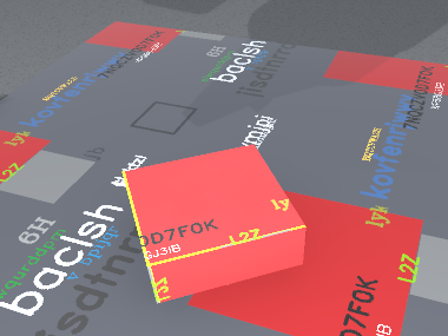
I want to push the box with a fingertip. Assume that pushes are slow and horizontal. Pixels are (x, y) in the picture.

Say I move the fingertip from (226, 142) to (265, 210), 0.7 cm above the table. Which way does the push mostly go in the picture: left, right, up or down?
down

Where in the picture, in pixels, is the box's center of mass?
(209, 216)

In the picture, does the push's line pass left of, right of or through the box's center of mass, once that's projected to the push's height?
Right of it

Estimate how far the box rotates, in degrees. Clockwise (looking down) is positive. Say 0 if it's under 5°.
42
